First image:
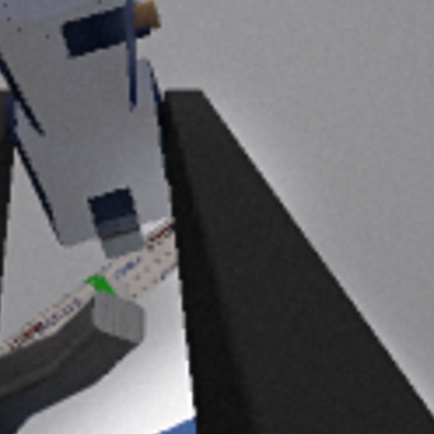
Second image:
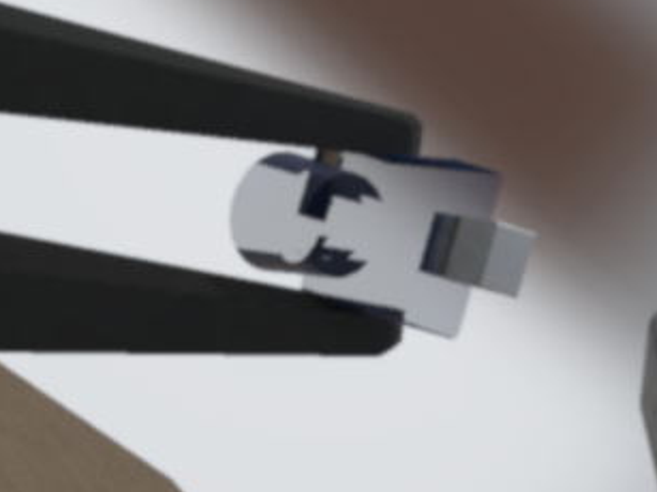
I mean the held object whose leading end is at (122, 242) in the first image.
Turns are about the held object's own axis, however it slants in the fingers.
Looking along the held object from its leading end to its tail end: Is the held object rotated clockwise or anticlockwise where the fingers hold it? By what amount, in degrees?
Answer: Clockwise, 14°
